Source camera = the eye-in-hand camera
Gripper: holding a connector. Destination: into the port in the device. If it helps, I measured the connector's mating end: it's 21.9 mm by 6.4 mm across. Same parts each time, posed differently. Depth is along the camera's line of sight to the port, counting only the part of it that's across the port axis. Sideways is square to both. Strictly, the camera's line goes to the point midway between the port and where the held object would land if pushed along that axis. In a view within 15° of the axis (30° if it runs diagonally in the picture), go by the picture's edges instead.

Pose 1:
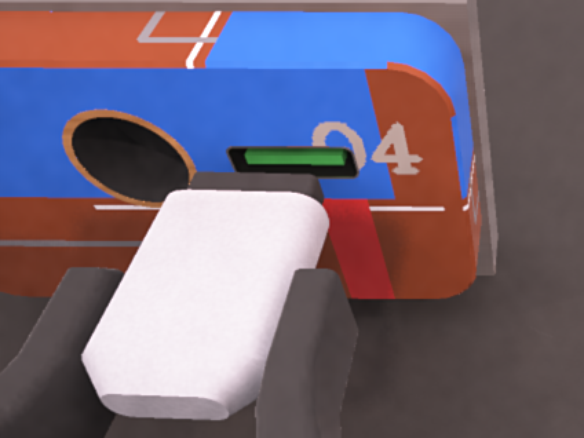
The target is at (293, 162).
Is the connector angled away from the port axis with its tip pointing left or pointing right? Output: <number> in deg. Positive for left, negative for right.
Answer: -1
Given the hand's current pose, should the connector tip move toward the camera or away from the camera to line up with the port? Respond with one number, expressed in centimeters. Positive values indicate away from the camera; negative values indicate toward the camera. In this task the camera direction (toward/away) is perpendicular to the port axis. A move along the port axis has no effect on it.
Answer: -0.33
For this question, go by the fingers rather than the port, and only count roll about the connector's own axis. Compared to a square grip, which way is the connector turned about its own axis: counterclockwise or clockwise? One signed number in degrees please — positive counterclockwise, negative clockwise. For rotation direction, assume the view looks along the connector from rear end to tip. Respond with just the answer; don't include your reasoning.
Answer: 0
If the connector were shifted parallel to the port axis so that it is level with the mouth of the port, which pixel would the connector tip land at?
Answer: (268, 166)

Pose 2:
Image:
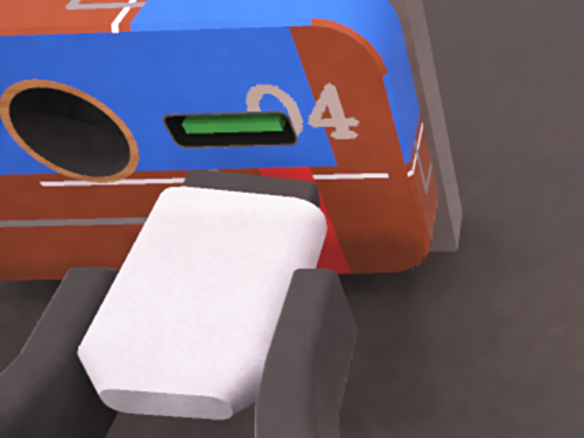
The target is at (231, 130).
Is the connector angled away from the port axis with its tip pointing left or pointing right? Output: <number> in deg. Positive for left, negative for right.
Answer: 0
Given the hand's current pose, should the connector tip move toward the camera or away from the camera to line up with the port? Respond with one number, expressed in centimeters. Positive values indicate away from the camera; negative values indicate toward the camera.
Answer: -0.22
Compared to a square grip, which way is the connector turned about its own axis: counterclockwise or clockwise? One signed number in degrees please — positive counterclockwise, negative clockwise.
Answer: -7
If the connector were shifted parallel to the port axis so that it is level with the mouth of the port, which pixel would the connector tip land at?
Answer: (268, 157)

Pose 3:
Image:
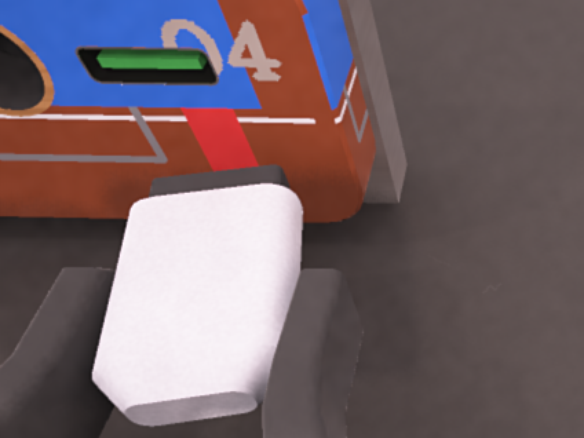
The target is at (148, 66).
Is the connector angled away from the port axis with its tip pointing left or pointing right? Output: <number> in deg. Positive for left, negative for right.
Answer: 9
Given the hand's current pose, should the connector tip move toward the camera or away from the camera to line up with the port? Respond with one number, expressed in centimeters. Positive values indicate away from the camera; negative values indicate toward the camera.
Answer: -0.25
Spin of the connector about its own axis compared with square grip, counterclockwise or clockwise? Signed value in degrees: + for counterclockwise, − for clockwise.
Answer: 0
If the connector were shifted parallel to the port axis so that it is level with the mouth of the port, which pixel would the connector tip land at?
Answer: (245, 130)
